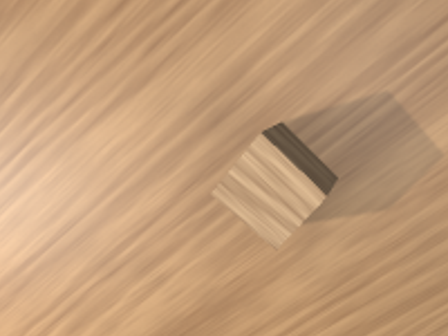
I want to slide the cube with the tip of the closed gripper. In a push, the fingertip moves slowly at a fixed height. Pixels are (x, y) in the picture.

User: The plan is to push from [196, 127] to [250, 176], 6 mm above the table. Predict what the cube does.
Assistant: It slides, and turns counterclockwise by about 40° (seen from above).
